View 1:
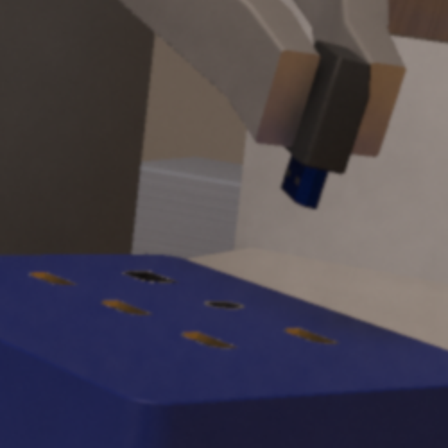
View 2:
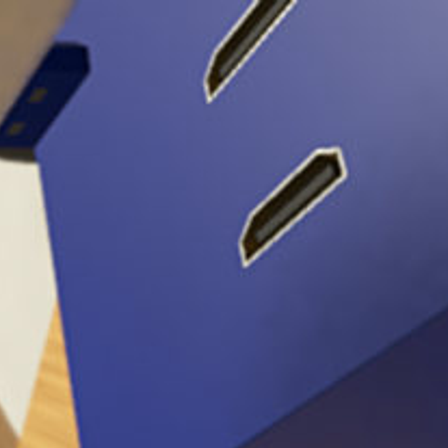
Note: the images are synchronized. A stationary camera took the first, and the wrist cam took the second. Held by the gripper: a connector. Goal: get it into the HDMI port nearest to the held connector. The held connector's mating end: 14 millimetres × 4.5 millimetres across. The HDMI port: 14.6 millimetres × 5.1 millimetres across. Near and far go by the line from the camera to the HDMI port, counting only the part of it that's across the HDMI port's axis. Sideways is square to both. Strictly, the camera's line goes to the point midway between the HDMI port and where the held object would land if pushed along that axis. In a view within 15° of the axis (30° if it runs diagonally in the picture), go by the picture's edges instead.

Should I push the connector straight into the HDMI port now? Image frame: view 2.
Not yet. Swing the connector's tail end 12° toward the top of the picture, pivoting on its tip. Roll it 16° anticlockwise, as seen from its tail end. Move the connector 4.3 mm toward the bottom of the picture and 6.2 mm toward the viewer. Then slide it straight in.
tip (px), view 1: (296, 198)
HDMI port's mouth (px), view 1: (308, 336)
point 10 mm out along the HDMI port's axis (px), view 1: (313, 289)
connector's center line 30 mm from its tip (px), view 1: (340, 62)
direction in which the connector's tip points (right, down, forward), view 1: [-0.31, 0.94, 0.12]
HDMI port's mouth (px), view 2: (287, 203)
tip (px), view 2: (60, 92)
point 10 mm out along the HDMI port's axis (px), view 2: (219, 185)
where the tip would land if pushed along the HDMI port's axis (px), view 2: (272, 155)
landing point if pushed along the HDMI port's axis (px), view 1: (281, 337)
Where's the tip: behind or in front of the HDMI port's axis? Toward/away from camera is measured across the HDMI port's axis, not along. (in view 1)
in front
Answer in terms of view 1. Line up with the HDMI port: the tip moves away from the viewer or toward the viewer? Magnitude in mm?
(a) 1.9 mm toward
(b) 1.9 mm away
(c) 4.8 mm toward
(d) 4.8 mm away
d
